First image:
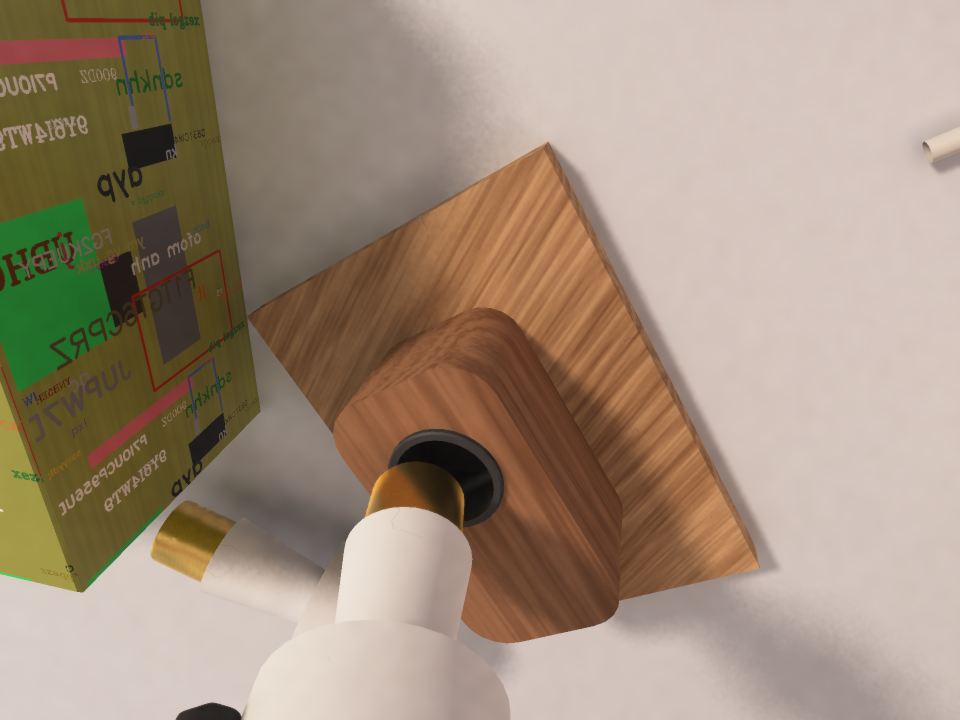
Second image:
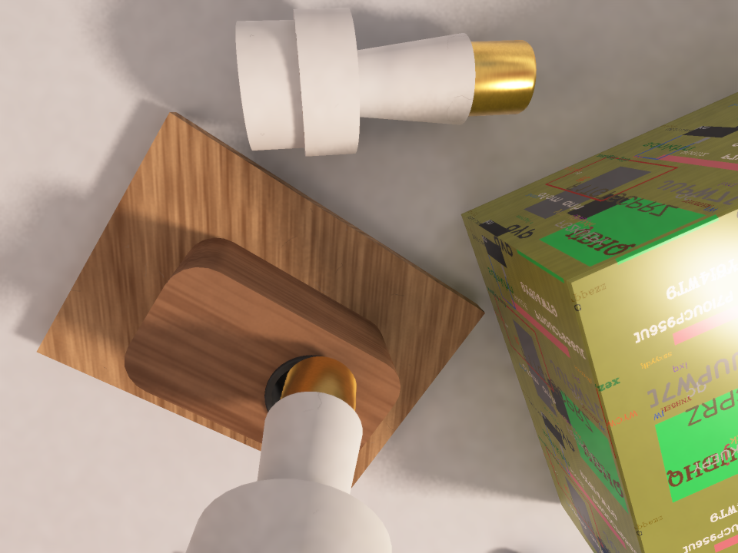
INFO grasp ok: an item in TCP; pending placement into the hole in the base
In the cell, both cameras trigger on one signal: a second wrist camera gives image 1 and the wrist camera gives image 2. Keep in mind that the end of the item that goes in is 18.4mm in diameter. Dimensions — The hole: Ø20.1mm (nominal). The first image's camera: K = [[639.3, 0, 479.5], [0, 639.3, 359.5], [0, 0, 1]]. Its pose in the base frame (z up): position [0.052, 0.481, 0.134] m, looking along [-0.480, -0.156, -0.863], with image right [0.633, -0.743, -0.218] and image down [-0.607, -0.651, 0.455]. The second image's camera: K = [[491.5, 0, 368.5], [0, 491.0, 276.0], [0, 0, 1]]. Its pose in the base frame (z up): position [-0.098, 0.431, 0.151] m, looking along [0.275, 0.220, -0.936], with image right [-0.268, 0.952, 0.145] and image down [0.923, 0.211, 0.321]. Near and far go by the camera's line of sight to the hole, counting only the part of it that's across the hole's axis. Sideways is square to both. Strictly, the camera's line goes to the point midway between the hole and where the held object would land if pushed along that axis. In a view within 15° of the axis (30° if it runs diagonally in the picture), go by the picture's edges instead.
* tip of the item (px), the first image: (418, 498)
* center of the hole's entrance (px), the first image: (444, 483)
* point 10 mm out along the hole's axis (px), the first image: (429, 516)
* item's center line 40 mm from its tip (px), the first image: (388, 674)
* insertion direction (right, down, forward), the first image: [0.22, -0.46, 0.86]
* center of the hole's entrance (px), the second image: (309, 397)
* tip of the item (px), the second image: (321, 384)
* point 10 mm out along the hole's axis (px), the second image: (311, 419)
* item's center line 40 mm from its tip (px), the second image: (298, 520)
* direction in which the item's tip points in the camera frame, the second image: [0.02, -0.43, 0.90]
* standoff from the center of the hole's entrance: 1.9 mm
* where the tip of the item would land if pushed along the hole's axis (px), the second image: (320, 380)
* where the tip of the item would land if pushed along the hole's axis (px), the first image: (421, 492)

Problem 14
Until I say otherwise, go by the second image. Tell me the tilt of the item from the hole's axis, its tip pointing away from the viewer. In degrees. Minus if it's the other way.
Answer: -6

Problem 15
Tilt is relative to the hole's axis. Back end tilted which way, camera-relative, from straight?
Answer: Away from the camera.

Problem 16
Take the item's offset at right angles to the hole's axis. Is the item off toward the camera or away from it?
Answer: toward

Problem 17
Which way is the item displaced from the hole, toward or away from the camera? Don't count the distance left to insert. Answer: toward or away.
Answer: toward
